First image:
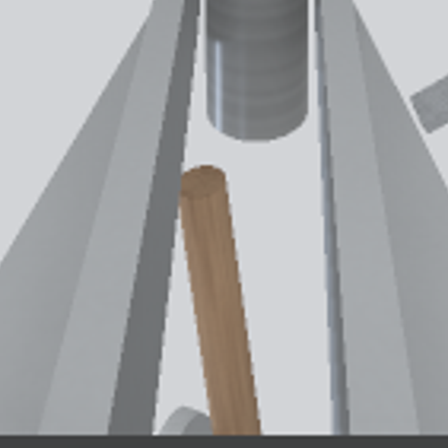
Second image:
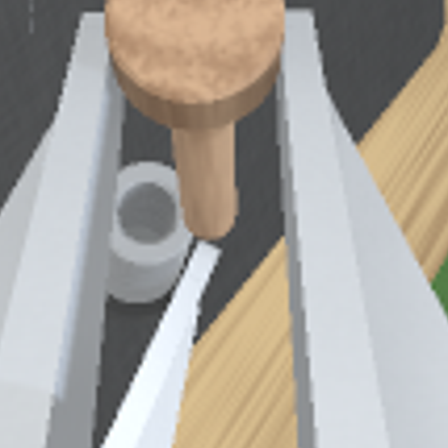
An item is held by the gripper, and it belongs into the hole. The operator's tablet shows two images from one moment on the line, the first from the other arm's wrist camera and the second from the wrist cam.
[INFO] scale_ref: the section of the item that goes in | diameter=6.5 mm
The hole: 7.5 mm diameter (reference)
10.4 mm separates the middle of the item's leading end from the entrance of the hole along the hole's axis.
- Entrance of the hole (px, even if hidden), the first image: (257, 111)
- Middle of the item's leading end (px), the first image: (200, 181)
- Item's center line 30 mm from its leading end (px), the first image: (229, 382)
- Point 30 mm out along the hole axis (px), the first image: (258, 312)
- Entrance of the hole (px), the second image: (147, 210)
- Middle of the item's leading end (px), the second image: (208, 211)
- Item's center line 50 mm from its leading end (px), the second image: (196, 45)
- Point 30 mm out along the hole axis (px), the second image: (164, 132)
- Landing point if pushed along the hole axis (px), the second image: (200, 235)
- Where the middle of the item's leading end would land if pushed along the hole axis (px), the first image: (199, 109)
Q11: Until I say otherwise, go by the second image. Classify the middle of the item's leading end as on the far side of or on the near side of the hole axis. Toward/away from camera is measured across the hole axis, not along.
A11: Near side
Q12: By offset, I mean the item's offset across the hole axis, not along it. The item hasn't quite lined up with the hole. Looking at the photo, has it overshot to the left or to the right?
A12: It has overshot to the right.
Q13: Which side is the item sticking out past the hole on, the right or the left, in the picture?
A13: right
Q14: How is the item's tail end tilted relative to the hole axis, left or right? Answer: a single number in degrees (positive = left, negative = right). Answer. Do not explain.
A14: 7
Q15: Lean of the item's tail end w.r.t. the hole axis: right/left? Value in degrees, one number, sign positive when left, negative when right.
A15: 7
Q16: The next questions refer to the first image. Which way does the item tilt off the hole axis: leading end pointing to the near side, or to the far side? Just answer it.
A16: Far side
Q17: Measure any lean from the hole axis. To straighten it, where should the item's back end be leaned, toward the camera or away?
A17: It should be leaned away from the camera.
